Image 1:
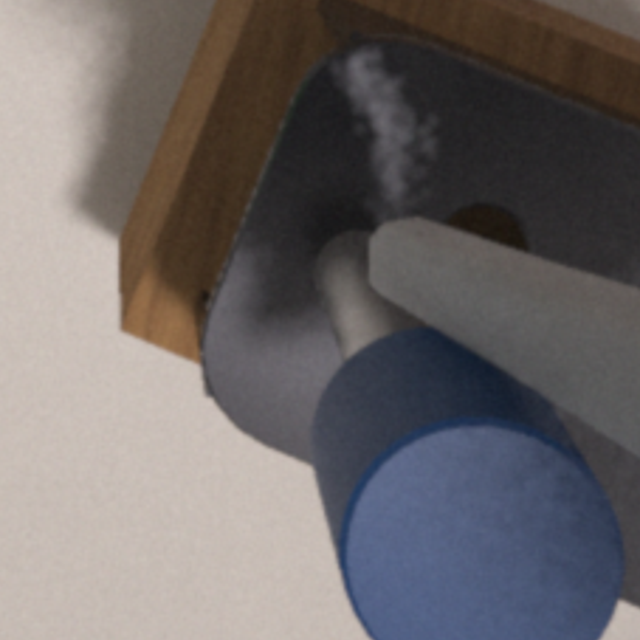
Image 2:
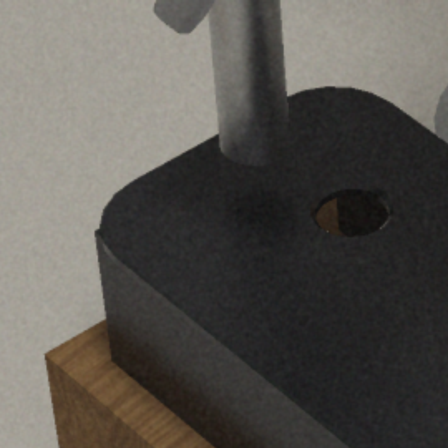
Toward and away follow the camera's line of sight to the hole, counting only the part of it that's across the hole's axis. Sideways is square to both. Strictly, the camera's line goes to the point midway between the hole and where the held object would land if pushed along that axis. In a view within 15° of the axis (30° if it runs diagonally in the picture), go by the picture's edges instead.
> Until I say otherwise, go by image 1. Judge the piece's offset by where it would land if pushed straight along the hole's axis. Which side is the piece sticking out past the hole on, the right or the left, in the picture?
left
